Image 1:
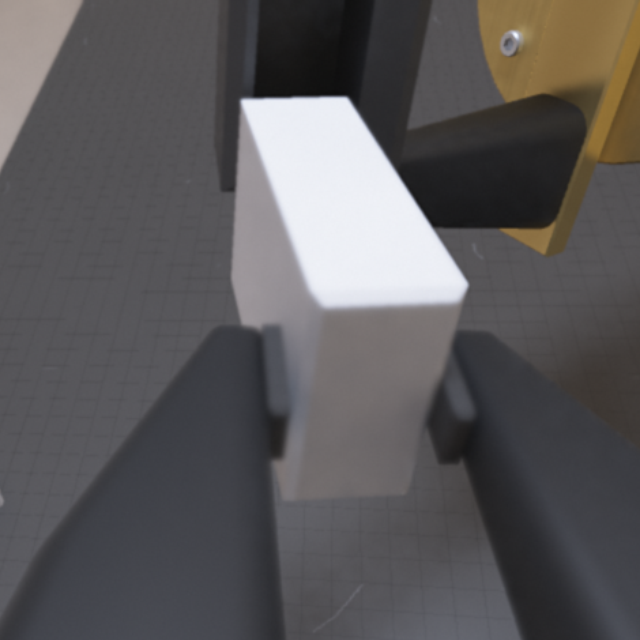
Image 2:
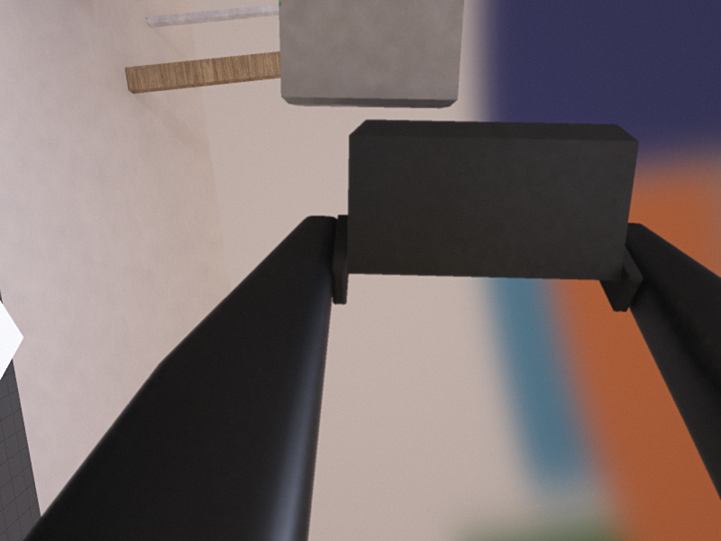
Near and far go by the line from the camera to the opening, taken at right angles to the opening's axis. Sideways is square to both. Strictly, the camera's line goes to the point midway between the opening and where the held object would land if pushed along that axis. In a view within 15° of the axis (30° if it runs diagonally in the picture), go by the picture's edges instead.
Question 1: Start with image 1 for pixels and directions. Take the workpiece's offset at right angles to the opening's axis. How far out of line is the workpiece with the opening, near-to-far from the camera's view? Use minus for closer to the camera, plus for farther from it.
+16 mm

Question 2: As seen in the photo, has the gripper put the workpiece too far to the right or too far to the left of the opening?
It has put it too far to the left.

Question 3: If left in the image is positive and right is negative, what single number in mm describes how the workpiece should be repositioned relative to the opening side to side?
-10 mm

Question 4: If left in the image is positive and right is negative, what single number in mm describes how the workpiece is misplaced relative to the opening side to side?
+10 mm

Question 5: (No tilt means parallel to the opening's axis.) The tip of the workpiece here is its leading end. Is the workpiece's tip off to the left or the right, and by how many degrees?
The left, 2.9°

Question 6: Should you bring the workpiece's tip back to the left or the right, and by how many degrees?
The right, 2.9°

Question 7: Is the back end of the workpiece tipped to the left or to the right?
right
